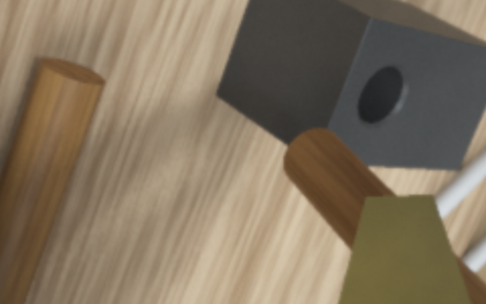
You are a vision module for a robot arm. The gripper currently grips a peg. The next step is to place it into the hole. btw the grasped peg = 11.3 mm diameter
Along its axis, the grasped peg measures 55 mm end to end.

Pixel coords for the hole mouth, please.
(383, 97)
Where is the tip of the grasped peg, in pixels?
(312, 156)
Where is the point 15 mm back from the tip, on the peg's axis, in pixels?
(352, 199)
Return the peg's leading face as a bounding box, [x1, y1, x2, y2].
[283, 128, 340, 184]
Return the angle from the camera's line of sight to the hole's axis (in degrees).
53°
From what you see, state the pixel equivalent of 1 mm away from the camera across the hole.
3.0
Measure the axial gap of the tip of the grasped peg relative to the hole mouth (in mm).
7.8 mm
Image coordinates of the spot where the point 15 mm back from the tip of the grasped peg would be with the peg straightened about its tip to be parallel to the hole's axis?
(369, 196)
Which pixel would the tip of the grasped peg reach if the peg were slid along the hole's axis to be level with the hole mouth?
(285, 137)
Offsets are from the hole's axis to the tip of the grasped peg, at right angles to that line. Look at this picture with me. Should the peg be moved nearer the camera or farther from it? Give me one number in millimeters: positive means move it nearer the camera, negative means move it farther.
-18.5 mm
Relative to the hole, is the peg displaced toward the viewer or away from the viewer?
Toward the viewer
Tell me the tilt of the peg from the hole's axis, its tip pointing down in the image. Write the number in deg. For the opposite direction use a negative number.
-7
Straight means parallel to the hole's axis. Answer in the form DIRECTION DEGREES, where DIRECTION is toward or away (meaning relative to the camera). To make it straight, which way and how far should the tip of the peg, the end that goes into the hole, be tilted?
toward 12
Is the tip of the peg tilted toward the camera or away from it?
away
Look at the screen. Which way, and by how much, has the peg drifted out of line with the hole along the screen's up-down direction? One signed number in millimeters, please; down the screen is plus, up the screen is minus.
+16.7 mm
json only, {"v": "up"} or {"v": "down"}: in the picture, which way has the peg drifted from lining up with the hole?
{"v": "down"}
